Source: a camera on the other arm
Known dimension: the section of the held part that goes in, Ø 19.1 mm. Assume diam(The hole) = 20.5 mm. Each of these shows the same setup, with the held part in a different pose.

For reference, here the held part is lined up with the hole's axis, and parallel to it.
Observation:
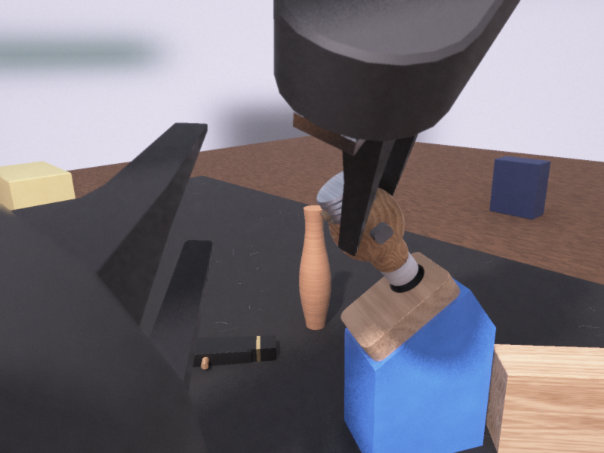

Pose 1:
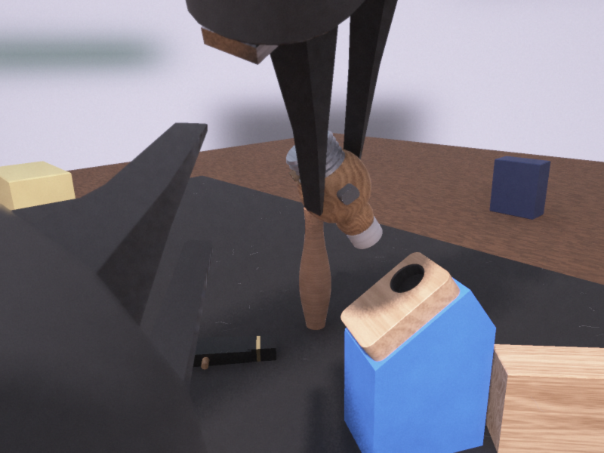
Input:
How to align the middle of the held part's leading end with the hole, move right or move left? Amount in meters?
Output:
right, 0.0039 m
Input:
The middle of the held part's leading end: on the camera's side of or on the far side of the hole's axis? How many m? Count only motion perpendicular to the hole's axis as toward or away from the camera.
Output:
far side, 0.0157 m
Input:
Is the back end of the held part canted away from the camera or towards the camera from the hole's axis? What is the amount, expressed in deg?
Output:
towards, 4°
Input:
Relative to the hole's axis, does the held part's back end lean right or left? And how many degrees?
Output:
right, 3°
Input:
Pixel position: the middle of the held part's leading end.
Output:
(368, 237)
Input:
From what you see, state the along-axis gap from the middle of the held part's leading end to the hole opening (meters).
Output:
0.0273 m

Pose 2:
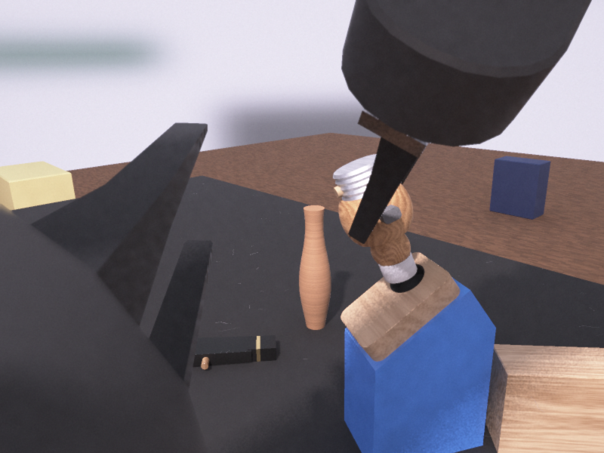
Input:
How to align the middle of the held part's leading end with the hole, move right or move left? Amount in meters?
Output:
right, 0.0015 m
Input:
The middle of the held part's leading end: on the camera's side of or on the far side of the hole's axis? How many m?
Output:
camera's side, 0.0023 m
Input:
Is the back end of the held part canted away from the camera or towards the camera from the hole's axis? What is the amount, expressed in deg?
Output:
away, 10°
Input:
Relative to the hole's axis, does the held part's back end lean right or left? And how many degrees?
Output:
right, 13°
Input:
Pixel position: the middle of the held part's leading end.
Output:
(401, 274)
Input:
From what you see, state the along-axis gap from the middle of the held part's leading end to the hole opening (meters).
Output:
0.0059 m

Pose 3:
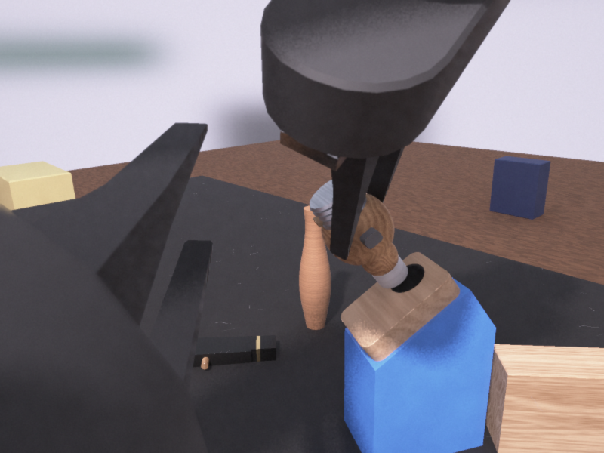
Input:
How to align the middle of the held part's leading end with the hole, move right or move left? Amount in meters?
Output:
right, 0.0055 m
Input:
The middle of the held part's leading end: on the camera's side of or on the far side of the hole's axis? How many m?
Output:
far side, 0.0081 m
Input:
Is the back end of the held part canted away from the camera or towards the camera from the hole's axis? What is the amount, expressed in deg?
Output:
0°
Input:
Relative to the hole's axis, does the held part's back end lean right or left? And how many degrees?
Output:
0°
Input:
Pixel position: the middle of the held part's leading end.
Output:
(393, 276)
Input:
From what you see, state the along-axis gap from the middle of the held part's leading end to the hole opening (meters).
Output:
0.0001 m
